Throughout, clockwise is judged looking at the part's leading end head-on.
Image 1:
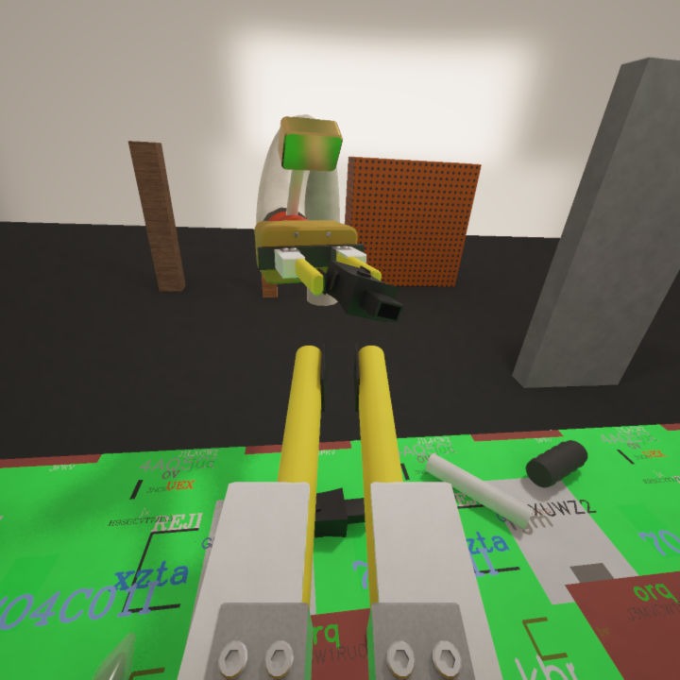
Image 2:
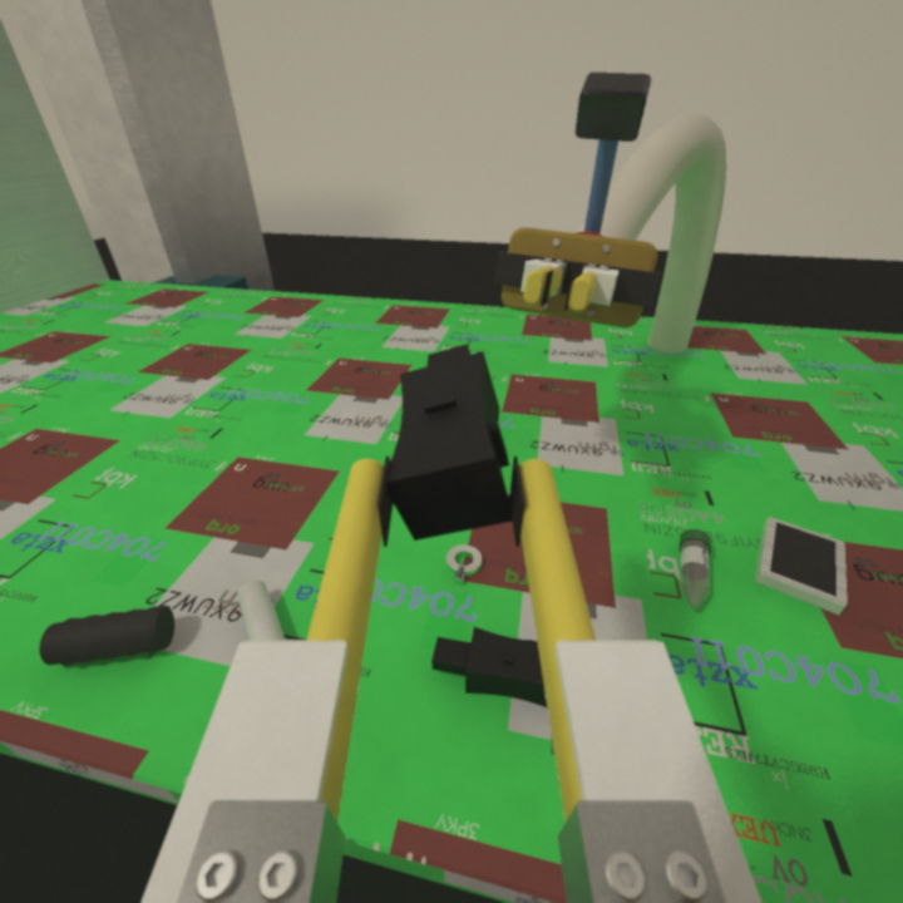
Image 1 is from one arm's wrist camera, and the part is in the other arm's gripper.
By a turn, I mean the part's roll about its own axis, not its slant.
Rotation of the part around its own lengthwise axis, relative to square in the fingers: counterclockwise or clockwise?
clockwise
